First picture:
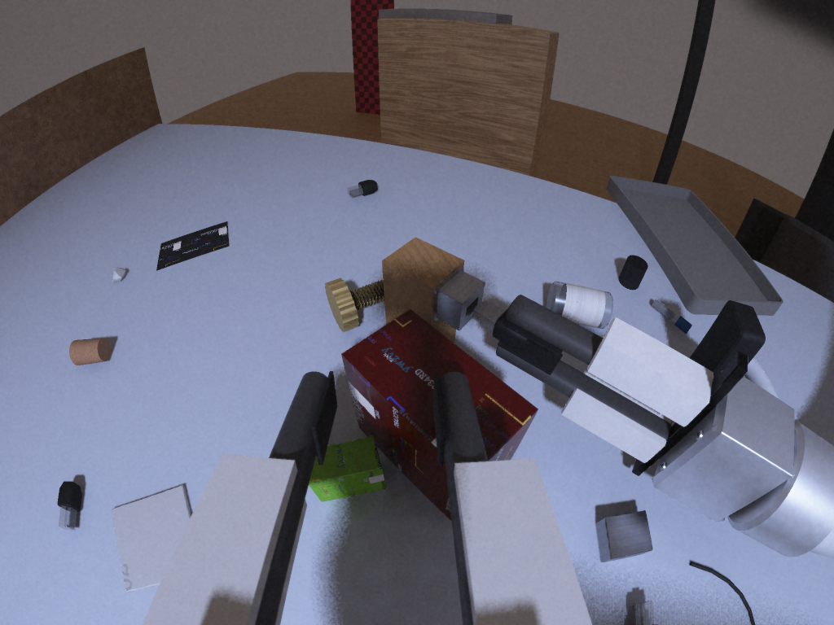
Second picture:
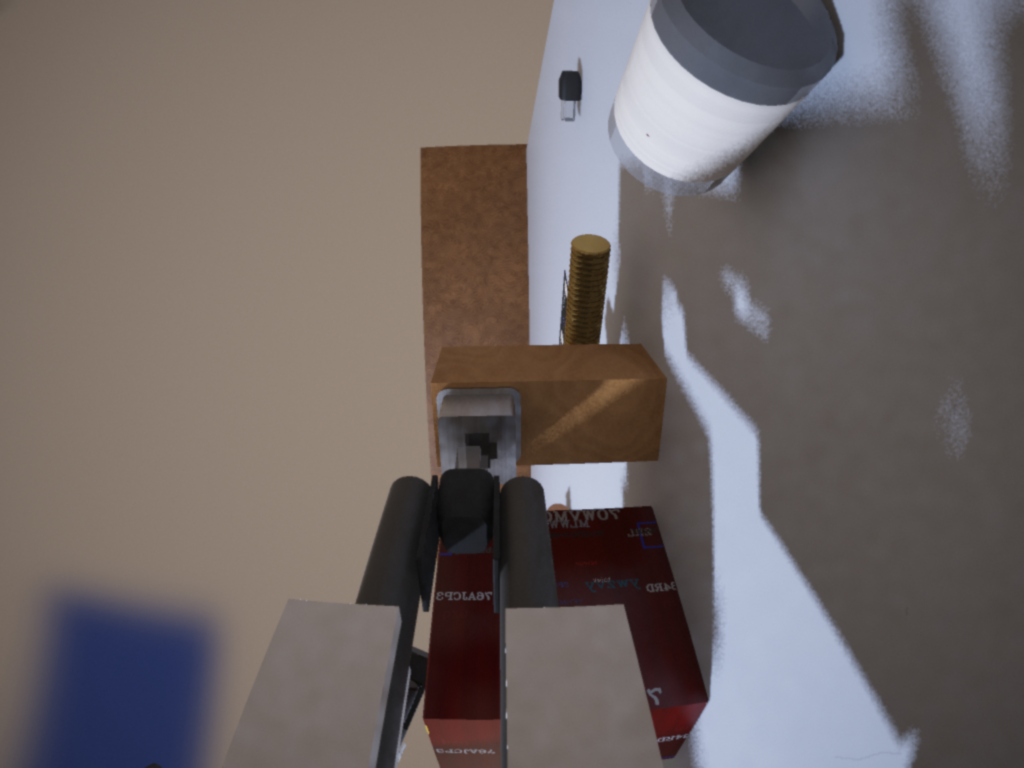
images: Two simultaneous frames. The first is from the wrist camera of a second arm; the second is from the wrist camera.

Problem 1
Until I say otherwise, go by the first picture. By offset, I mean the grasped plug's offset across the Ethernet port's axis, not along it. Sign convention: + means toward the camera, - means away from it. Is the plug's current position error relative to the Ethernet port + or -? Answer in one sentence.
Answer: The error is +.

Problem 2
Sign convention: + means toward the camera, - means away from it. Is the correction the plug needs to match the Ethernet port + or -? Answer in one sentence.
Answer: The correction is -.

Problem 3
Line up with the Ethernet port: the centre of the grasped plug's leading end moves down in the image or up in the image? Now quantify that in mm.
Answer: down, 1 mm

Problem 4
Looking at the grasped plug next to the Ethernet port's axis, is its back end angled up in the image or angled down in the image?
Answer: down

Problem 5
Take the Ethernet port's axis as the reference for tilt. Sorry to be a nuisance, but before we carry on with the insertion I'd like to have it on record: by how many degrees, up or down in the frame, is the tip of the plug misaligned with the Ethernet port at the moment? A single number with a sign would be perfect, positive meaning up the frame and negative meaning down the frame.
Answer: +2°
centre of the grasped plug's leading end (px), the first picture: (478, 308)
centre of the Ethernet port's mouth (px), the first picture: (472, 306)
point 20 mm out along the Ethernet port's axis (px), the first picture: (502, 322)
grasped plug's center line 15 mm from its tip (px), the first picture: (500, 321)
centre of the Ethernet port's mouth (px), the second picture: (477, 451)
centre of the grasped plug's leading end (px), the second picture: (469, 462)
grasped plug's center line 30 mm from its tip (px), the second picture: (465, 526)
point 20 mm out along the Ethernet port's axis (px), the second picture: (475, 487)
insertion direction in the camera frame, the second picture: [-0.02, -0.38, 0.93]
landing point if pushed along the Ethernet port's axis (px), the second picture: (470, 454)
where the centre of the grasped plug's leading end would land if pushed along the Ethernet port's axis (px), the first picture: (471, 304)

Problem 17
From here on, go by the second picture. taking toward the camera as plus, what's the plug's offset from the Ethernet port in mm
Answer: -1 mm

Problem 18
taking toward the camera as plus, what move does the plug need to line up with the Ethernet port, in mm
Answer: +1 mm
